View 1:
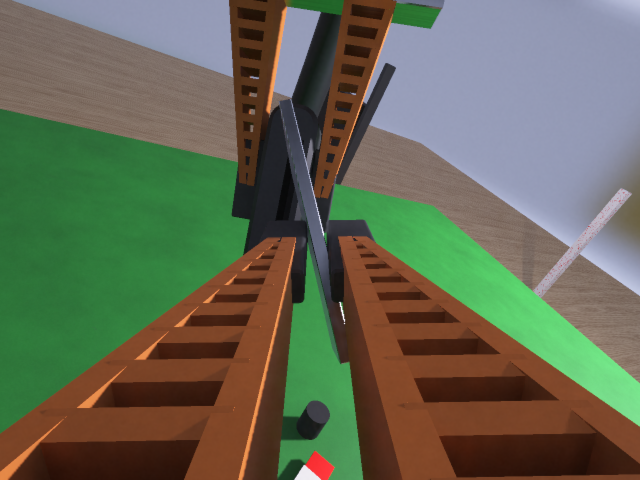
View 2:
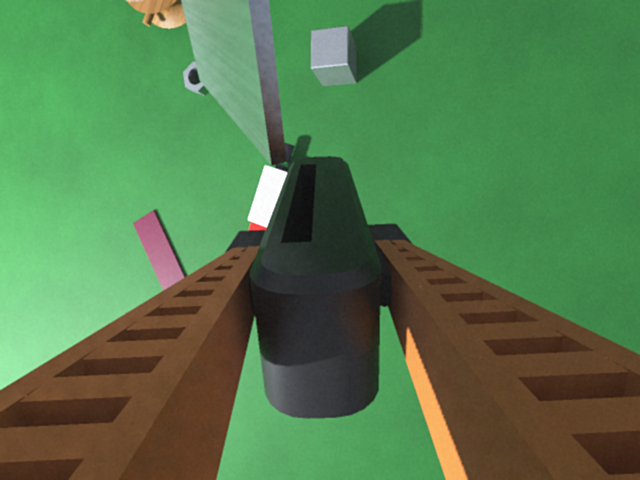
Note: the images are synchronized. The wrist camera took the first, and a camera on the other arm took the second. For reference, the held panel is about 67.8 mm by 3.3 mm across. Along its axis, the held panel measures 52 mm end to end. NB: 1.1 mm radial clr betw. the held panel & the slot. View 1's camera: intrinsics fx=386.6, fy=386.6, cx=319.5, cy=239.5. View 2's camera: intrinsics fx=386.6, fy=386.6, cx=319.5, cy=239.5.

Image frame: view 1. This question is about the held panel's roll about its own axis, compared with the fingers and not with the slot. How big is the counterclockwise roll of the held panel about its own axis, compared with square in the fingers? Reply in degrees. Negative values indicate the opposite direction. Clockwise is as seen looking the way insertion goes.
+12
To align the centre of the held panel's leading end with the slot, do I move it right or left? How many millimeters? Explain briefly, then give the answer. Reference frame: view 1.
Leading end at (315, 256), slot at (281, 220)
Gap along the axis ≈ 19.5 mm
Pushed straight in, it lands at (318, 251)
Its miss has a component of 36.8 px right
Scale that way ≈ 2.33 px/mm
Offset = 36.8 / 2.33 = 15.8 mm
Final answer: Left, 15.8 mm
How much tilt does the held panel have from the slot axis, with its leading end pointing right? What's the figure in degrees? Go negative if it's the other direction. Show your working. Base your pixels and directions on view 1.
Leading end at (315, 256)
50 mm back along its center line: (314, 224)
If it were straight, that would be at (301, 279)
The difference has a component of 11.9 px right
At about 4.0 px/mm, that's 11.9 / 4.0 = 3.0 mm
Its tail end leans asin(3.0 / 50) = 3° that way, so its leading end points left
Final answer: -3
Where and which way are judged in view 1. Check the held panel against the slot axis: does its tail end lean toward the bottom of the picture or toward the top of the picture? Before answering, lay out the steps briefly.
Leading end at (315, 256)
50 mm back along its center line: (314, 224)
If it were straight, that would be at (301, 279)
The difference has a component of 54.8 px toward the top of the picture
At about 4.0 px/mm, that's 54.8 / 4.0 = 13.7 mm
Its tail end leans asin(13.7 / 50) = 16° that way, so its leading end points toward the bottom of the picture
Final answer: Up
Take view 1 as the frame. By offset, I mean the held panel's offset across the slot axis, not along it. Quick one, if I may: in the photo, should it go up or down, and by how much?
Up, 12.9 mm
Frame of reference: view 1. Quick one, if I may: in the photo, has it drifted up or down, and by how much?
Down, 12.9 mm
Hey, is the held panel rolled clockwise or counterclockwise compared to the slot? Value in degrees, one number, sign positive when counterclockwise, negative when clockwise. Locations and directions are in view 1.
+25
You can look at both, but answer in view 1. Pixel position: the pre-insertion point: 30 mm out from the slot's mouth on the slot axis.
(268, 222)
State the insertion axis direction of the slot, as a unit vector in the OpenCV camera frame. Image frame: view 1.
[0.06, -0.07, 1.00]
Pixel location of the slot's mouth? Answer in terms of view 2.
(304, 190)
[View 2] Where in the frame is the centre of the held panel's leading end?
(233, 112)
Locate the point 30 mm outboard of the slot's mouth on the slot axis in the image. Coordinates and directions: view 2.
(296, 64)
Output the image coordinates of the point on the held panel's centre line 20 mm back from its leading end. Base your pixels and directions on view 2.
(217, 27)
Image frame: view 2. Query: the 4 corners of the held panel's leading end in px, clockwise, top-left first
(200, 81), (210, 79), (286, 162), (271, 166)
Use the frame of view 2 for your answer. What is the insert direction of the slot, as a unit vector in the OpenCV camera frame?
[0.04, 0.92, 0.38]
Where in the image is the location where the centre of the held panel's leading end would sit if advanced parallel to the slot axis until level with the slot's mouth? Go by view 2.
(242, 184)
